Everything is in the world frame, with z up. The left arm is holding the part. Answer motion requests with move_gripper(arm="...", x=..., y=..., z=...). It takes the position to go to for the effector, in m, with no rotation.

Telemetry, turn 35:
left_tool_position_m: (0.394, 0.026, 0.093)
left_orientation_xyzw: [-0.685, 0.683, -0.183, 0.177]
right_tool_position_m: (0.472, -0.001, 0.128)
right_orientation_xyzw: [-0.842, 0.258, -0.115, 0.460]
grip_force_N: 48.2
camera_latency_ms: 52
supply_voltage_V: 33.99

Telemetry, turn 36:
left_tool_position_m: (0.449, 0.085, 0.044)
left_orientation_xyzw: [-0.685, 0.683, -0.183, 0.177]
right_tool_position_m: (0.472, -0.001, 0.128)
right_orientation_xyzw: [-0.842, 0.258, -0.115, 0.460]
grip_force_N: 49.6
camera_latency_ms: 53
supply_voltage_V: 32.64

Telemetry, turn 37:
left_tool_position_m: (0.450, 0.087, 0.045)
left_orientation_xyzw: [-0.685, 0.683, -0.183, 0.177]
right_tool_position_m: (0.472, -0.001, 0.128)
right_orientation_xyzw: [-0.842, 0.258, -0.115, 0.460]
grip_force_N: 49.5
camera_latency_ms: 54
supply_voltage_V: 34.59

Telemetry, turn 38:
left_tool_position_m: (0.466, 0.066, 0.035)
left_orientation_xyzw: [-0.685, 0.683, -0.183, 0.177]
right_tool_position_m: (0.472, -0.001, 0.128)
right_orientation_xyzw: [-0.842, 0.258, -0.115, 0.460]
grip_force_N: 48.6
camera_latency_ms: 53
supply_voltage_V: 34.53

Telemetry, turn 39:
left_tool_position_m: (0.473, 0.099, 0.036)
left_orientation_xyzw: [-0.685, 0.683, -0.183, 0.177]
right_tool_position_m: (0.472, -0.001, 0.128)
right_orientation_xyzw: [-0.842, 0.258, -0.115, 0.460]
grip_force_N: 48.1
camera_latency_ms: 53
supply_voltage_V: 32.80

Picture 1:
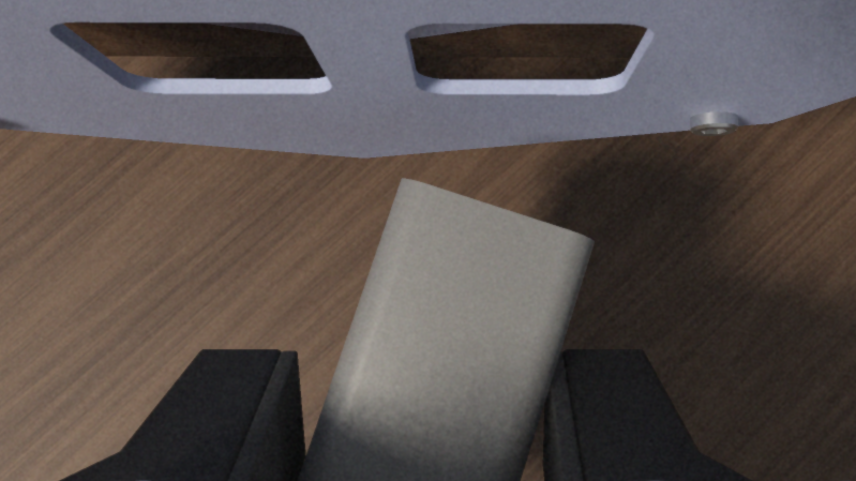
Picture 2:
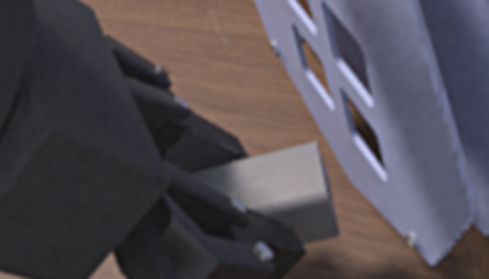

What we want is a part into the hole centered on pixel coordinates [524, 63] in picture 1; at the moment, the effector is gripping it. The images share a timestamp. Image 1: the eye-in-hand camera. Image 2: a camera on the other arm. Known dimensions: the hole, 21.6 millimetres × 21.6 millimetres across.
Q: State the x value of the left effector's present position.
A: 0.473 m

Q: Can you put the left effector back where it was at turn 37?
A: move_gripper(arm="left", x=0.450, y=0.087, z=0.045)

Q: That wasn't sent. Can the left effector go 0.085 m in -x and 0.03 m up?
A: move_gripper(arm="left", x=0.388, y=0.099, z=0.066)
